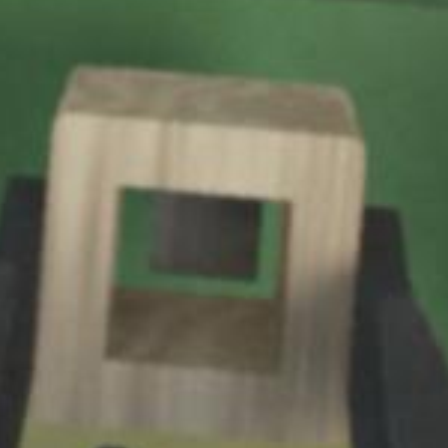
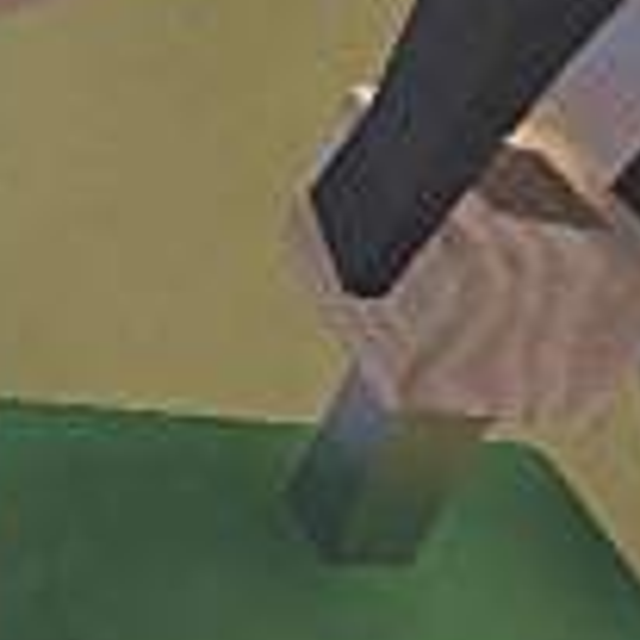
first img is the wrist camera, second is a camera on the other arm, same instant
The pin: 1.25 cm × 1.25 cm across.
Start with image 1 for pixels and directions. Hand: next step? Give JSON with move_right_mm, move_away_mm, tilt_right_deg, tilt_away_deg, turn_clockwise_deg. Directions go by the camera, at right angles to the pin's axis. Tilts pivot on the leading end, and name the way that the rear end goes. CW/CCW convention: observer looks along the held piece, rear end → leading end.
{"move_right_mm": 0.8, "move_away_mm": 1.5, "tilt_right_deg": 0, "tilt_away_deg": 0, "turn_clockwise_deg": 0}
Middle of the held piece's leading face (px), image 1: (199, 213)
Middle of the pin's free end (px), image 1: (207, 224)
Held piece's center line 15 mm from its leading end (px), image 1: (198, 258)
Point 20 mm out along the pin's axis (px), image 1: (206, 287)
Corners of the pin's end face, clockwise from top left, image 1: (156, 165), (266, 174), (257, 283), (148, 273)
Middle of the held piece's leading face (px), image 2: (437, 334)
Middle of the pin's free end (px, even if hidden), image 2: (446, 347)
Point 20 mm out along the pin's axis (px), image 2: (524, 203)
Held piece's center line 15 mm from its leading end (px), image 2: (494, 226)
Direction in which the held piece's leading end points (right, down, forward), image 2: [-0.45, 0.78, 0.44]
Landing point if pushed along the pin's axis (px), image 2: (434, 339)
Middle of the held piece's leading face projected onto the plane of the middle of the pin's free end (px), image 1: (200, 211)
